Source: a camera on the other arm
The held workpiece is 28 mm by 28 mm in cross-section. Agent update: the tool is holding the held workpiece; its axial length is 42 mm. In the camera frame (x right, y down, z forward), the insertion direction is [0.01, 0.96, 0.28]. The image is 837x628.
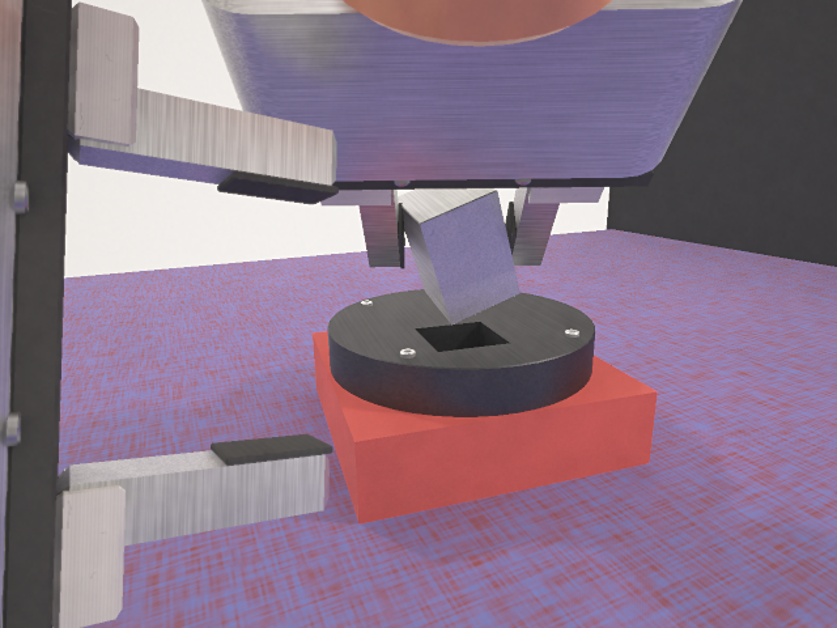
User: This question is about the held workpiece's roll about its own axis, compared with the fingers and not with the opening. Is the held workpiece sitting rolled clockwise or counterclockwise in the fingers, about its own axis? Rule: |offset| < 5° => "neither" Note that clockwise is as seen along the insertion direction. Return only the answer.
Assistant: Counterclockwise

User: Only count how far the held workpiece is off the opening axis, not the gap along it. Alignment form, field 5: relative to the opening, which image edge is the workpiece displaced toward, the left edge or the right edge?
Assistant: Right edge

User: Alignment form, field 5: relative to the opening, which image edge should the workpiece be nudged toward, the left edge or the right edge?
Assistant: Left edge

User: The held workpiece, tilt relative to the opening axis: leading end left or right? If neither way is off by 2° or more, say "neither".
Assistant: Right

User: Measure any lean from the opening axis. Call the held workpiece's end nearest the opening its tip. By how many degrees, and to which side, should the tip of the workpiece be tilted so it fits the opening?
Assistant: 14° to the left

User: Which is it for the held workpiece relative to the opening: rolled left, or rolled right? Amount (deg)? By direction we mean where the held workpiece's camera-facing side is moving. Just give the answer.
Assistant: 0°

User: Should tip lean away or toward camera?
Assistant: toward

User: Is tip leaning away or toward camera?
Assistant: away

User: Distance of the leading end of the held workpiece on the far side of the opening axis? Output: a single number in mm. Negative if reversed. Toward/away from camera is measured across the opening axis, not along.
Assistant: -0.7

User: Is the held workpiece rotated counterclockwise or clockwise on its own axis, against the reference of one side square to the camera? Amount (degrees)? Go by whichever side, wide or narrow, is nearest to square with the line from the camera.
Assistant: 16° counterclockwise
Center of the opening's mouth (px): (460, 335)
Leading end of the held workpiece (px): (470, 293)
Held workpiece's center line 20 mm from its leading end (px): (458, 248)
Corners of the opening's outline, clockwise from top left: (414, 328), (480, 321), (510, 343), (437, 352)
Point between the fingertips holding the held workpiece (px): (454, 253)
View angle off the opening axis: 71°
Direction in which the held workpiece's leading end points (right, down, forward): [0.27, 0.79, 0.56]
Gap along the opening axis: 17.5 mm
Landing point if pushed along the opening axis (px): (470, 336)
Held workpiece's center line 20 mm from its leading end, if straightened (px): (471, 240)
